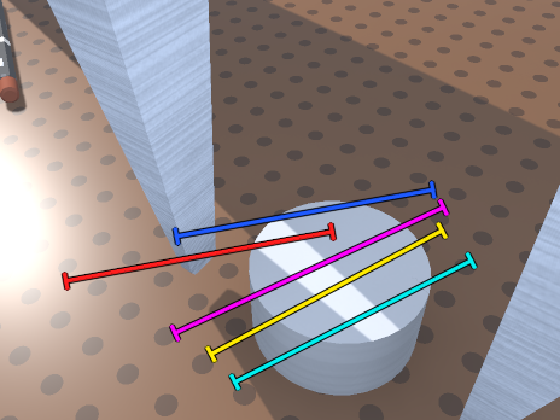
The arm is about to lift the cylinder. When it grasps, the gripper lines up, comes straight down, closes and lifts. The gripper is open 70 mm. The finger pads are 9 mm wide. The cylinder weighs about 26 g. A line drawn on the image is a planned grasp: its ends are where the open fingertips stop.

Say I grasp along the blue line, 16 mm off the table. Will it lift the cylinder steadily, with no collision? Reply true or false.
false
